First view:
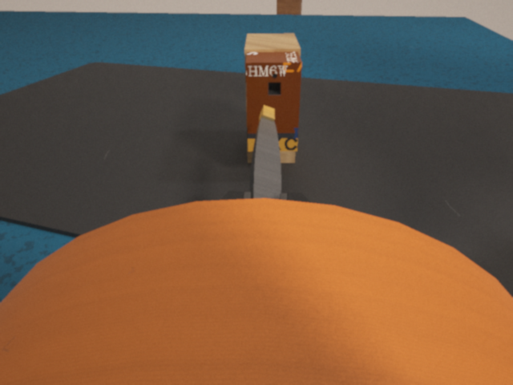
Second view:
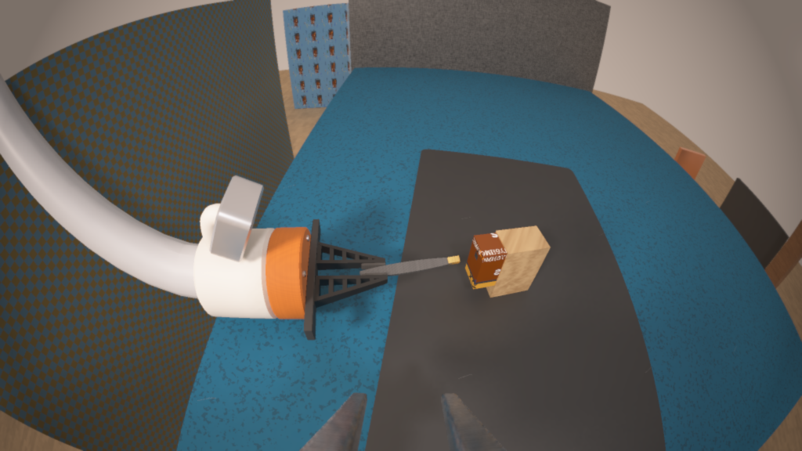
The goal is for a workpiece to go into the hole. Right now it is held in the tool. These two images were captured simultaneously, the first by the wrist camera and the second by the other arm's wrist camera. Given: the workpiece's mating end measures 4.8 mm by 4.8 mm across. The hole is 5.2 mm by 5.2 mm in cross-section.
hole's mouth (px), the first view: (274, 88)
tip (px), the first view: (267, 111)
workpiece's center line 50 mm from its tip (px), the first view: (265, 183)
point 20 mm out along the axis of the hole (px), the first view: (276, 104)
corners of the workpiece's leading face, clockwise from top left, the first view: (263, 104), (274, 108), (270, 118), (259, 114)
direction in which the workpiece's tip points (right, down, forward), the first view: [0.03, -0.61, 0.79]
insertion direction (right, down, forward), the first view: [0.01, -0.54, 0.84]
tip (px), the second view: (458, 259)
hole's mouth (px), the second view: (476, 255)
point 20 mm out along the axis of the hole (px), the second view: (452, 259)
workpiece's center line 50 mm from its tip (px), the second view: (397, 269)
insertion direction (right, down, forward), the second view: [0.99, -0.10, 0.13]
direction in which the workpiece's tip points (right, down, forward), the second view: [0.99, -0.14, 0.05]
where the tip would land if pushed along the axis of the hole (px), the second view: (473, 257)
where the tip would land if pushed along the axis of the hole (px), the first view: (266, 101)

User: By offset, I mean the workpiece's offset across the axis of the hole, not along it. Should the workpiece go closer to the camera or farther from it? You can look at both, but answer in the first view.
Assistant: Closer

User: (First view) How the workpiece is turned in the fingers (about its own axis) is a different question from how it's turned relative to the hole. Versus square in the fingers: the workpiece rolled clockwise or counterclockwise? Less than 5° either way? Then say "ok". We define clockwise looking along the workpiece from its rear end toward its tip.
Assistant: clockwise

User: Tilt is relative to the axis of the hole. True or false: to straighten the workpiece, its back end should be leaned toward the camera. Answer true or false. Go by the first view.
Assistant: true

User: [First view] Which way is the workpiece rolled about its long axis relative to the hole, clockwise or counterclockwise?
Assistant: clockwise

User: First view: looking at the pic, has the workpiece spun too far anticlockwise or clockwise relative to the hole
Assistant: clockwise

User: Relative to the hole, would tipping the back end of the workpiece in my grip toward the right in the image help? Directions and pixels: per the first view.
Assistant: Yes

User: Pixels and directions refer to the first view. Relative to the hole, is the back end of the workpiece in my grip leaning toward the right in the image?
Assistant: No

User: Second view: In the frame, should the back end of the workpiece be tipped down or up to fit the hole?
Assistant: up

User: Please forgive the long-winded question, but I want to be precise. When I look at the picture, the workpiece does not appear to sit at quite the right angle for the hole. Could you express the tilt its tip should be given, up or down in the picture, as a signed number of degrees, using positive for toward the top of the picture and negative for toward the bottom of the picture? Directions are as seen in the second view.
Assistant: -2°
